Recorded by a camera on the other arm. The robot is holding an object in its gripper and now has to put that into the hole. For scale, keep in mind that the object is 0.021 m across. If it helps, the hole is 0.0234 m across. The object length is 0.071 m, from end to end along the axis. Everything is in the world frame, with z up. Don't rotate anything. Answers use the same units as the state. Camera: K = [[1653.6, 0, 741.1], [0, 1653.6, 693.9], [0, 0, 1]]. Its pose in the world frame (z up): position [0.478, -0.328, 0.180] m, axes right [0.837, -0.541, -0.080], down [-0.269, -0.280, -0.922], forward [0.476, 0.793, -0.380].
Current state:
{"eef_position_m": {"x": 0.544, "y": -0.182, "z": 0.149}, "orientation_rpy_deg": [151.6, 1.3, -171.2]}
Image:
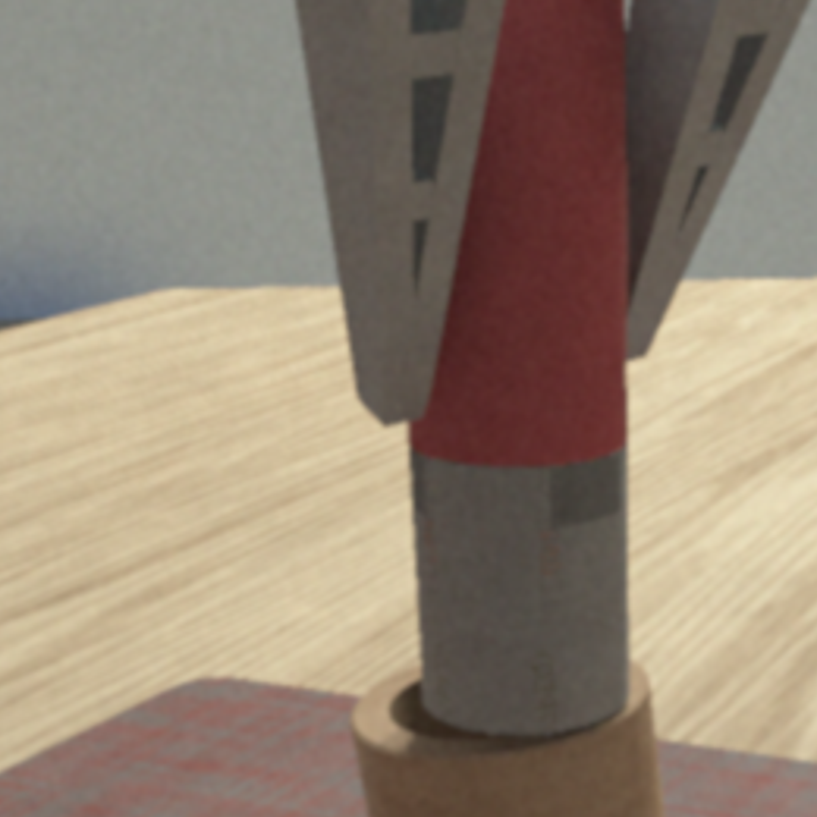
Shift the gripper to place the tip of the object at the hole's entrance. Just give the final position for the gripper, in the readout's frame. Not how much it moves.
{"x": 0.543, "y": -0.177, "z": 0.148}
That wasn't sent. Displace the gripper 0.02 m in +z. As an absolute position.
{"x": 0.544, "y": -0.182, "z": 0.169}
